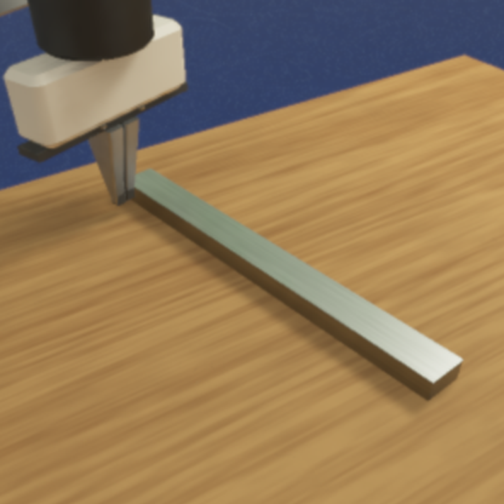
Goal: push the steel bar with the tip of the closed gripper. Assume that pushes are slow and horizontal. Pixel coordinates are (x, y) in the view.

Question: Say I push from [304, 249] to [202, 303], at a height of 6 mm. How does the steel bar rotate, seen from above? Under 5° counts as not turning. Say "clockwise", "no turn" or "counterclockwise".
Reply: clockwise
